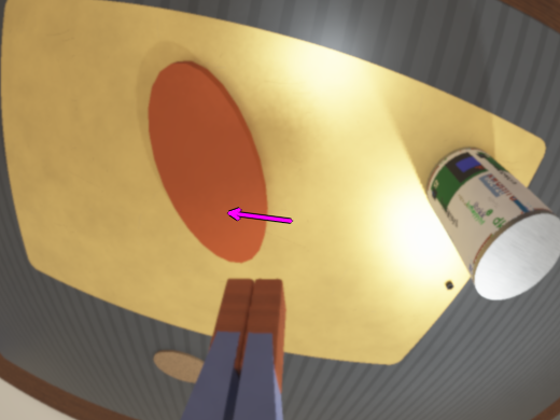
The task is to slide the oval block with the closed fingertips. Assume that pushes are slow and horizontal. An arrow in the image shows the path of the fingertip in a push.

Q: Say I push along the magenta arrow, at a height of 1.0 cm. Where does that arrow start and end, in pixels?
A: From (290, 220) to (230, 213)

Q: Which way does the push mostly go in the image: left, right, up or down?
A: left

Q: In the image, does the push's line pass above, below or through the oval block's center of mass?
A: Below it

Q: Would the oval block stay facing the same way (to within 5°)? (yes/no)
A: no
